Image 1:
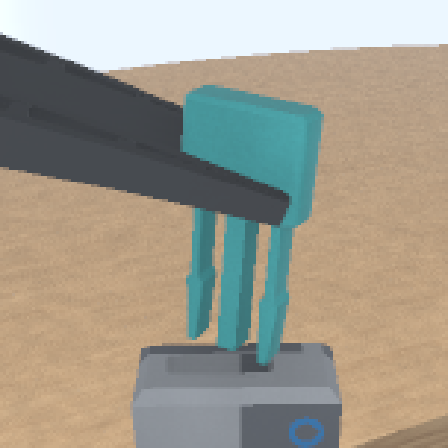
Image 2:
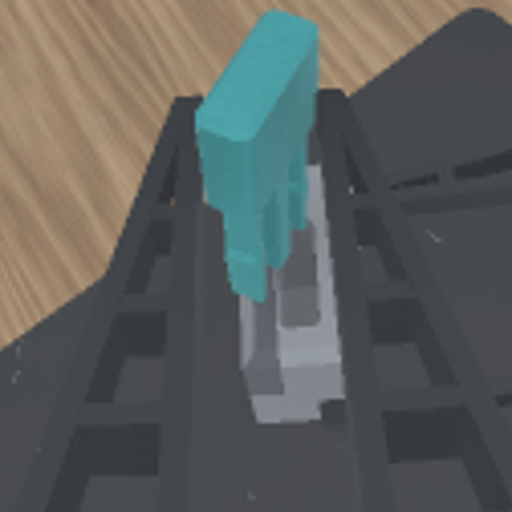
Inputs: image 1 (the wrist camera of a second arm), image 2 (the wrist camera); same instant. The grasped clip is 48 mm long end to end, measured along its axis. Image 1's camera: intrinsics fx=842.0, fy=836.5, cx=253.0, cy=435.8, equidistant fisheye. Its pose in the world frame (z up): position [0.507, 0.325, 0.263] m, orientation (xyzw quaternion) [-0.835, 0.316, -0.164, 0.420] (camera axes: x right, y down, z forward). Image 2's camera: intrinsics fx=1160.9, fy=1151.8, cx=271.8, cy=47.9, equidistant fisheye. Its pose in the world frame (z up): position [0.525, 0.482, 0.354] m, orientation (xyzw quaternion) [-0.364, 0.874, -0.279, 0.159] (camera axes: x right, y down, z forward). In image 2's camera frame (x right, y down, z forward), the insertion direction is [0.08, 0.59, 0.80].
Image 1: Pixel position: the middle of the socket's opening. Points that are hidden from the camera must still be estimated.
(219, 363)
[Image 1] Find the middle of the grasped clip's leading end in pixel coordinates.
(232, 344)
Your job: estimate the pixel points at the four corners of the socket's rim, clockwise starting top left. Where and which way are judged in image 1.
(167, 355), (272, 353), (274, 372), (165, 373)
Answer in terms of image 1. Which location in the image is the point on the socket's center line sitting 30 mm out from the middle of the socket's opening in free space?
(215, 214)
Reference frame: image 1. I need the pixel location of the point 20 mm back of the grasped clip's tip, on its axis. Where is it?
(240, 250)
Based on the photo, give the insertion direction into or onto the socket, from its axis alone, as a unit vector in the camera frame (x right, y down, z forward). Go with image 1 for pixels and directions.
[0.01, 0.81, 0.59]
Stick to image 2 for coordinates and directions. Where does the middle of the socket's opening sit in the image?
(296, 272)
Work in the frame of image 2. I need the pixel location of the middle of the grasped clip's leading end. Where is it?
(270, 256)
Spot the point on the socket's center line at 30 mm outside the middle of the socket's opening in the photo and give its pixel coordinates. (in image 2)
(284, 183)
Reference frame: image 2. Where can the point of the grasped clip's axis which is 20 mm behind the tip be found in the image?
(265, 188)
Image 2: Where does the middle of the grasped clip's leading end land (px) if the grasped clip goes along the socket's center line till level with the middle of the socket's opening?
(271, 261)
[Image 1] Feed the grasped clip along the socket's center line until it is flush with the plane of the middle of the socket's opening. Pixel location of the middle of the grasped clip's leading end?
(232, 352)
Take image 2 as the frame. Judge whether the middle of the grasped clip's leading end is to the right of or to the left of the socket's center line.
Left
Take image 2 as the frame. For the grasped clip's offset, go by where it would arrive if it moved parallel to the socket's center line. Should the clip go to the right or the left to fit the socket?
It should go to the right.
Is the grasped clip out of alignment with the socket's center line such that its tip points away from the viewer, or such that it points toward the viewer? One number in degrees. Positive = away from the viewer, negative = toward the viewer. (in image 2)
-5
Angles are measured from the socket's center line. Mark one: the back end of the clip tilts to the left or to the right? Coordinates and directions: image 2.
right
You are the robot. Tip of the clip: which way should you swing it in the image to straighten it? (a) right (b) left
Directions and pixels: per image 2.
a
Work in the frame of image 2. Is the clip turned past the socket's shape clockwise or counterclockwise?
clockwise
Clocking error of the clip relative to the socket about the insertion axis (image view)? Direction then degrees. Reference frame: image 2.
CW 29 deg
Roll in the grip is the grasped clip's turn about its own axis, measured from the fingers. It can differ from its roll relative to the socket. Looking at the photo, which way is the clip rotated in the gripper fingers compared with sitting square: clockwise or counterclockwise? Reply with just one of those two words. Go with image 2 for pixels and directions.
clockwise
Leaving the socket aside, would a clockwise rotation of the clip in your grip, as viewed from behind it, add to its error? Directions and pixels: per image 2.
Yes
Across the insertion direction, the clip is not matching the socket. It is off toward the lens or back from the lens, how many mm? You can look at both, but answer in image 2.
Back from the lens, 2.8 mm.
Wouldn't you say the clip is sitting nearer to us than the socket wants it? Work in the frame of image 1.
No
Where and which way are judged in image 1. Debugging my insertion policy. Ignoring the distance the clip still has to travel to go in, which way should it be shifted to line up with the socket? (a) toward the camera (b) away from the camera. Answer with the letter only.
a
